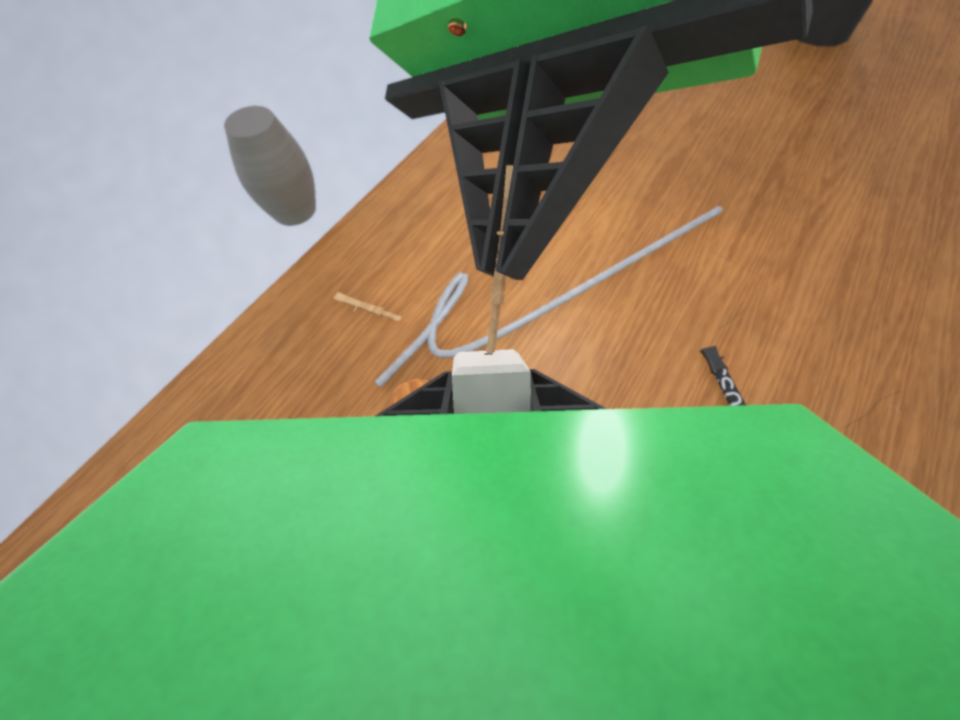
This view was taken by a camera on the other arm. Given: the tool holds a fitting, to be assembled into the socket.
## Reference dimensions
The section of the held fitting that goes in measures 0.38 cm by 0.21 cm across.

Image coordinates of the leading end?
[490, 352]
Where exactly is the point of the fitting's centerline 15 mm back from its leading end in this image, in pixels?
[497, 300]
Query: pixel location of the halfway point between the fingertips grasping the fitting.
[499, 275]
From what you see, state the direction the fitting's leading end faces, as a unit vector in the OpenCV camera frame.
[-0.12, 0.98, 0.15]
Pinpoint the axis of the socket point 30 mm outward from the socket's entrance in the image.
[483, 248]
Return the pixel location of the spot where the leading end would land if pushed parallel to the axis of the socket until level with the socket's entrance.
[490, 354]
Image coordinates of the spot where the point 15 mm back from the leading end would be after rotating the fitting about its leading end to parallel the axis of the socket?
[488, 300]
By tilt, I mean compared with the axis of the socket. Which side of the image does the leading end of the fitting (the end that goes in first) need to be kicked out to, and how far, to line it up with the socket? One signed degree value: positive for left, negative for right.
-9°
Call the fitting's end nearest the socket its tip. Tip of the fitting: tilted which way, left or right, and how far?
9° to the left
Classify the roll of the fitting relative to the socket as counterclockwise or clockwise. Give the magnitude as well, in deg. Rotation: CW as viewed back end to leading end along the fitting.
Hard to tell from this view: somewhere between 39° clockwise and 3° clockwise. I'd look again from closer, or from another side.
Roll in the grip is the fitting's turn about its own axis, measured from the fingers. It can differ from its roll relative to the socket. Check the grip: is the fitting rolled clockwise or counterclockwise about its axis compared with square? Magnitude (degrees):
Can't tell exactly from this view: somewhere between 19° counterclockwise and 55° counterclockwise. A closer look or another angle would help.
